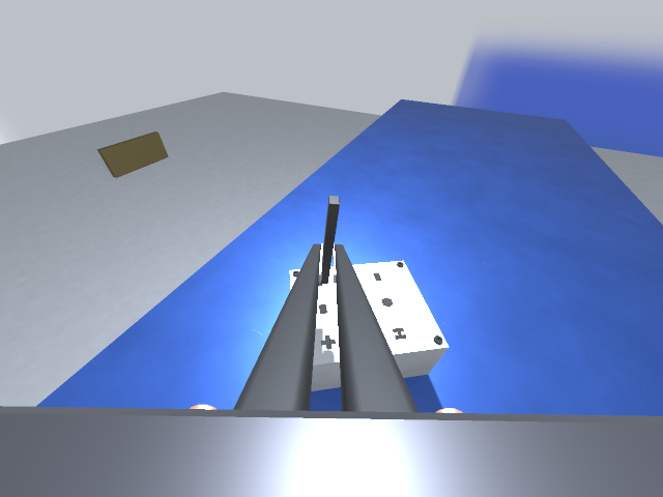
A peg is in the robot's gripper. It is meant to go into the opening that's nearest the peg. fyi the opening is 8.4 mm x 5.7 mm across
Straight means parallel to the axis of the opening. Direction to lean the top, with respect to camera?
Away from the camera.
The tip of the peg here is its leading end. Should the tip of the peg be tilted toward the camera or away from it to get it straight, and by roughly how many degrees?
Toward the camera, 1.5°
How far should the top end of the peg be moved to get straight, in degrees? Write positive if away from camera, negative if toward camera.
+1.5°
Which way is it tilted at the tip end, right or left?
left
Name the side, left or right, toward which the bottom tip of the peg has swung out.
left
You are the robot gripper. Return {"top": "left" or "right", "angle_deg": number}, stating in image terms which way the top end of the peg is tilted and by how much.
{"top": "right", "angle_deg": 3.5}
